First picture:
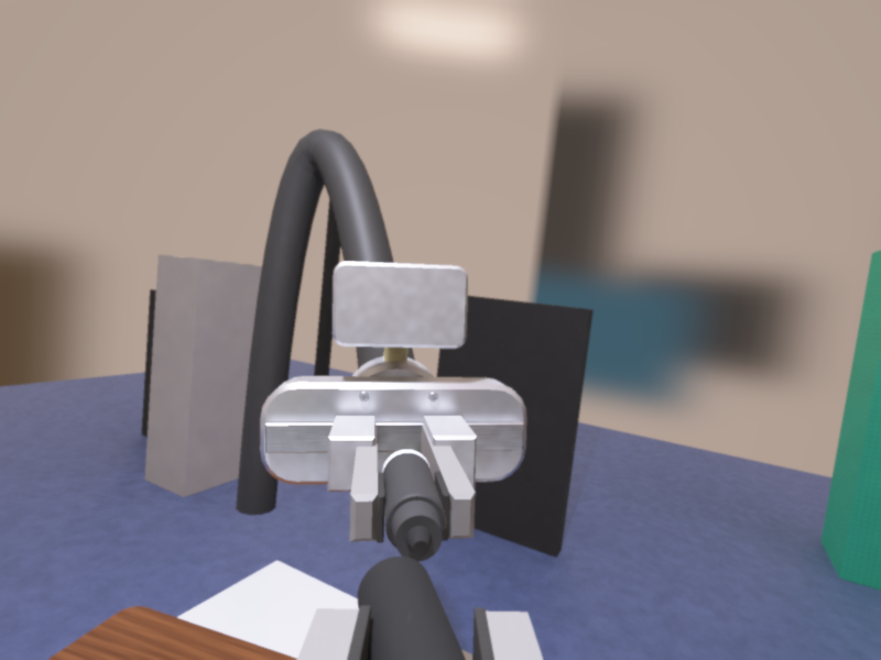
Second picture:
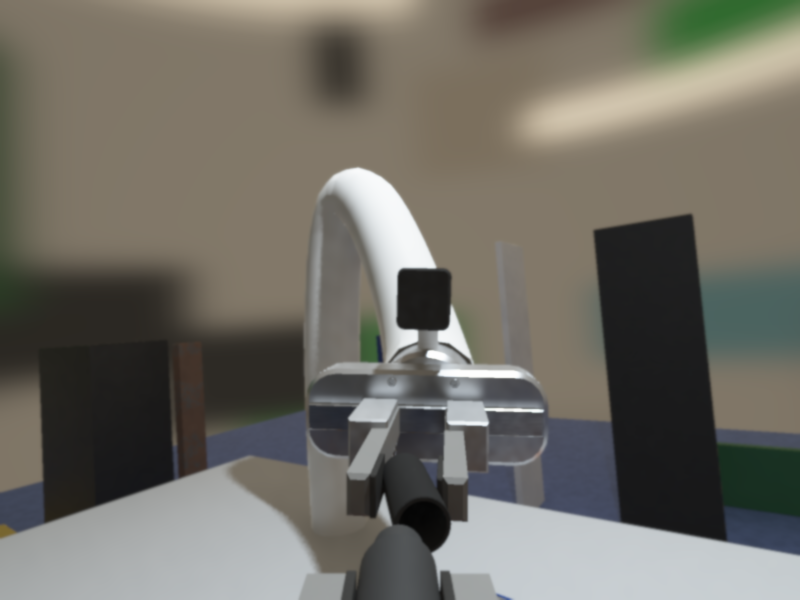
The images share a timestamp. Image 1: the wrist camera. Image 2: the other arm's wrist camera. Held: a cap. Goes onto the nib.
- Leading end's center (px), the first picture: (394, 592)
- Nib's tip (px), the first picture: (420, 548)
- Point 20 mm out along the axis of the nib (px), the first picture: (429, 593)
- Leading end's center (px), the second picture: (422, 526)
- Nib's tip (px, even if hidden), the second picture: (398, 537)
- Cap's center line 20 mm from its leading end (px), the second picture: (411, 497)
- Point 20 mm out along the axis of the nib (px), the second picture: (398, 503)
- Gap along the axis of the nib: 0.0130 m
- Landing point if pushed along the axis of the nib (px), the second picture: (425, 551)
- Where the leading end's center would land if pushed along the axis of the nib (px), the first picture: (392, 562)

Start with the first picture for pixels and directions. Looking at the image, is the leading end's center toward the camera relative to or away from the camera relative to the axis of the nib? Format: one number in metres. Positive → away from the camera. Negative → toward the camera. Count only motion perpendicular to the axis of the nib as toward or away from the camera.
0.0023

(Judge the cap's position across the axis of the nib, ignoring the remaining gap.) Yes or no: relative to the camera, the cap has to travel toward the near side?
Yes

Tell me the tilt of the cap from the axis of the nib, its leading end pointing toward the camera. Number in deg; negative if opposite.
2

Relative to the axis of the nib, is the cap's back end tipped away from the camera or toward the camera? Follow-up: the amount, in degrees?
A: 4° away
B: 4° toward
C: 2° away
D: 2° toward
C

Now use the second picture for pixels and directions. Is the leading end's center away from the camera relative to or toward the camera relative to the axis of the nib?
Away

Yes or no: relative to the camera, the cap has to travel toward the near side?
Yes

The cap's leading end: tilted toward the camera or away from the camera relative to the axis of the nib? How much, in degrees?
0°
